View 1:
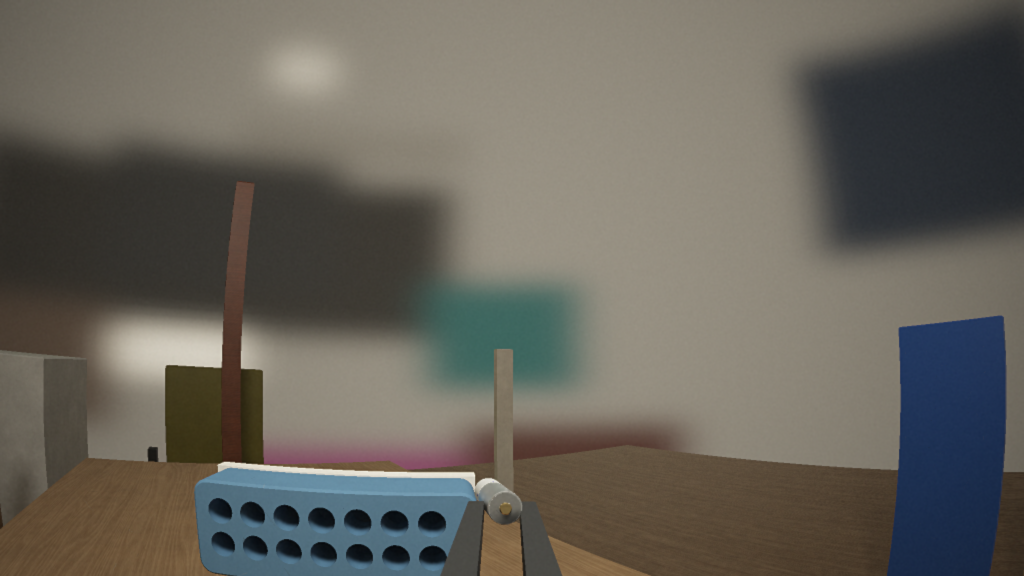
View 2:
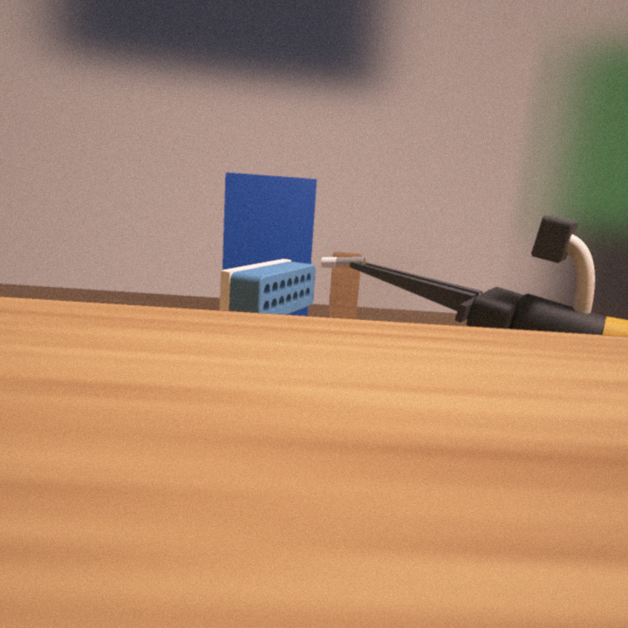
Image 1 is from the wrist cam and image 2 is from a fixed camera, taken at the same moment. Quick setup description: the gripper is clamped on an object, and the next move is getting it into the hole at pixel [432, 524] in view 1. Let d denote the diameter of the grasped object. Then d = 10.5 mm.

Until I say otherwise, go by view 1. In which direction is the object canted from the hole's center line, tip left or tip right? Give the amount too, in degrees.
2° left
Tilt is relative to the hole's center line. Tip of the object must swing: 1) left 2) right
2
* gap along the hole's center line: 4.9 mm
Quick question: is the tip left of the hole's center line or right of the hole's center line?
right
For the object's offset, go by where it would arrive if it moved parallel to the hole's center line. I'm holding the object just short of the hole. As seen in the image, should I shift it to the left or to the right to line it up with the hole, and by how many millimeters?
To the left, 23.0 mm
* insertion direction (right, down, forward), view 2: [-0.92, -0.15, 0.36]
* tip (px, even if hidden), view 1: [488, 491]
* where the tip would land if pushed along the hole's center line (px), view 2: [317, 262]
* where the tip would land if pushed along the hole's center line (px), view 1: [487, 488]
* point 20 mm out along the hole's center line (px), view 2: [327, 281]
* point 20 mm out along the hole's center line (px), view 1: [431, 540]
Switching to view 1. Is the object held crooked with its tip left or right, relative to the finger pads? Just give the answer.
left
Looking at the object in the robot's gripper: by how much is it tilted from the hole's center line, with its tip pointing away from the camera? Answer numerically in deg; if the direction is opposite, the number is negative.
+7
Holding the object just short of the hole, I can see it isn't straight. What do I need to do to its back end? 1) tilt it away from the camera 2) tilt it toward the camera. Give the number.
1
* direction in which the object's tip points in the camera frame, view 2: [-0.93, -0.03, 0.36]
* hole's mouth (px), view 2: [308, 278]
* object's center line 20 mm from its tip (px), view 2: [341, 262]
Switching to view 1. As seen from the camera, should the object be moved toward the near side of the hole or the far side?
far
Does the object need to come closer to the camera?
No.
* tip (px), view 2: [322, 262]
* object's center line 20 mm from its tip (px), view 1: [494, 498]
